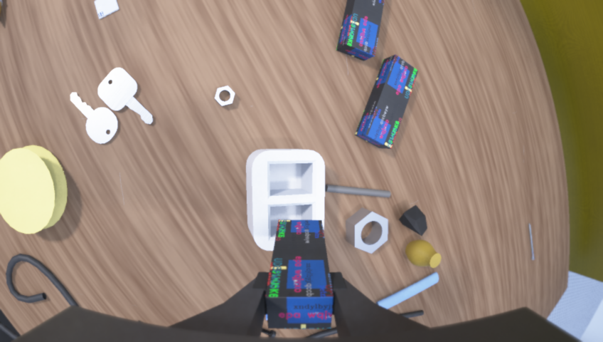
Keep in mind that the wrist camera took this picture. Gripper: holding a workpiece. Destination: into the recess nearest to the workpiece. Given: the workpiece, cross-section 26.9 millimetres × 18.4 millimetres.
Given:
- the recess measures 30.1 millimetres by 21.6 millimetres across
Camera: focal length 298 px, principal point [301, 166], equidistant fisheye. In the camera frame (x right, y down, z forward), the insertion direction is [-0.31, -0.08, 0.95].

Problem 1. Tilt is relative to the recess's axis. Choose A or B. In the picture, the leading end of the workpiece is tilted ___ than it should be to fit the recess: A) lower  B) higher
B
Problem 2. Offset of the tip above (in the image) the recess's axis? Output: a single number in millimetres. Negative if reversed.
-3
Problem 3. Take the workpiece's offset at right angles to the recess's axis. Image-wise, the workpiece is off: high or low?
Low
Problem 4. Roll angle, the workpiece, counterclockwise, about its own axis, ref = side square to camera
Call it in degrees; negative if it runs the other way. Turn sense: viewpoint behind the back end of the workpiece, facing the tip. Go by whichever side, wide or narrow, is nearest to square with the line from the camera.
1
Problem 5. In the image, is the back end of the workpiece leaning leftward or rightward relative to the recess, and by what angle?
Leftward, 18°
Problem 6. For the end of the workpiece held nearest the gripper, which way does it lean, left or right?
left
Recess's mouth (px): [292, 221]
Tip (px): [300, 232]
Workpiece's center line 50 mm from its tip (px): [299, 278]
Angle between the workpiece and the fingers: 14°
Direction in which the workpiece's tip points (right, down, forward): [0.00, -0.25, 0.97]
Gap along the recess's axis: 17 mm
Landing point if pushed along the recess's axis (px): [292, 225]
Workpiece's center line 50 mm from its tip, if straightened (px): [331, 262]
